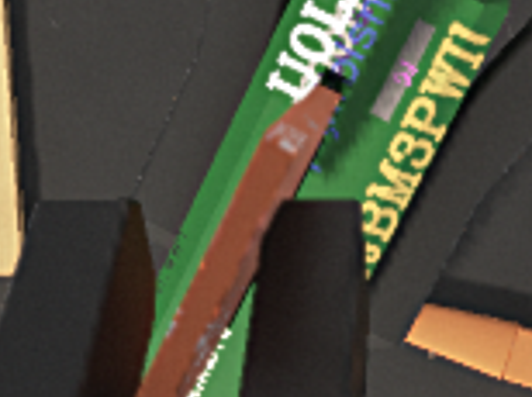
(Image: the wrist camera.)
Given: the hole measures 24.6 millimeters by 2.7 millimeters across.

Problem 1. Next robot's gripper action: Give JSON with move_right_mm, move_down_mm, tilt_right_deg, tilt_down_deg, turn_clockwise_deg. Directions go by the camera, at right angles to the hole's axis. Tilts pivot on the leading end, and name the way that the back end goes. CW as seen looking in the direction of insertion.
{"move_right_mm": -0.2, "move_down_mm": 0.0, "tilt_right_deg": 0, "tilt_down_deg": 0, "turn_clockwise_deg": 0}

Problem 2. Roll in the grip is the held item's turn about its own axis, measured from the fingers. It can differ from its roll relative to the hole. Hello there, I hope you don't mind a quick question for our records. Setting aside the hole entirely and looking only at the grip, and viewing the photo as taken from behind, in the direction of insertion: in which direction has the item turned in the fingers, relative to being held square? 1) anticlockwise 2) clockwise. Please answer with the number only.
2

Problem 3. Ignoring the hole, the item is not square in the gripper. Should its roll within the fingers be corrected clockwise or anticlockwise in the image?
Anticlockwise
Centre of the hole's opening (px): (276, 201)
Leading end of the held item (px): (262, 226)
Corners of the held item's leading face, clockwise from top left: (317, 83), (341, 95), (209, 361), (186, 350)
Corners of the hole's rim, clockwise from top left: (325, 66), (353, 81), (230, 329), (203, 315)
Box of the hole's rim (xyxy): [203, 66, 353, 329]
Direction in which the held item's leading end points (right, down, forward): [0.00, -0.26, 0.97]

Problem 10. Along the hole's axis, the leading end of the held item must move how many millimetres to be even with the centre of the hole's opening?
Unclear from nearly end-on: about 6 to 19 mm. A look from the side would settle it.
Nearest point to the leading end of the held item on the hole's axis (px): (259, 226)
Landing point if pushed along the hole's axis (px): (279, 201)
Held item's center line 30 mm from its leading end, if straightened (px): (194, 323)
